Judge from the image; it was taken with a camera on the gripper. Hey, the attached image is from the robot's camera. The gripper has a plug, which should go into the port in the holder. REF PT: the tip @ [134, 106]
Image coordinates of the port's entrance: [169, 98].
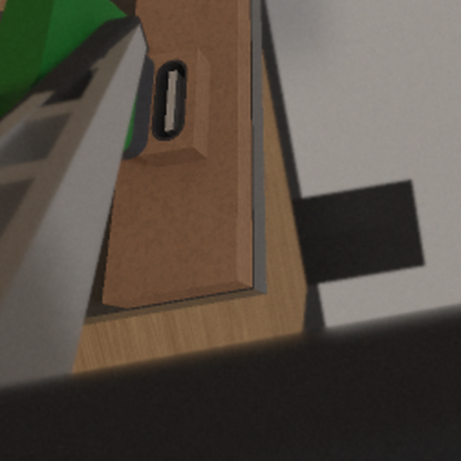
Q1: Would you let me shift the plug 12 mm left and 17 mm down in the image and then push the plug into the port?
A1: Not yet. That move goes the wrong way. Tilt the plug's tail end 5° right, pivoting on its tip. Move the plug 12 mm left and 17 mm up in the image. Then guide it straight in.

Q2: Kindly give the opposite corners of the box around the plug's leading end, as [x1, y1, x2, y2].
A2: [113, 57, 155, 160]

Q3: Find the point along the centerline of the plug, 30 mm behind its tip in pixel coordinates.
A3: [44, 43]

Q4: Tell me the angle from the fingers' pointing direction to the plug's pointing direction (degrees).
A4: 49°

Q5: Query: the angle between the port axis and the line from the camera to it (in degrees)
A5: 29°

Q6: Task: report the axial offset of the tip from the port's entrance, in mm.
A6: 44 mm

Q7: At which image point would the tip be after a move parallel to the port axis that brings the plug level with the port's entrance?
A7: [203, 164]

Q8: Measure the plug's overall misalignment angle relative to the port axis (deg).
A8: 5°
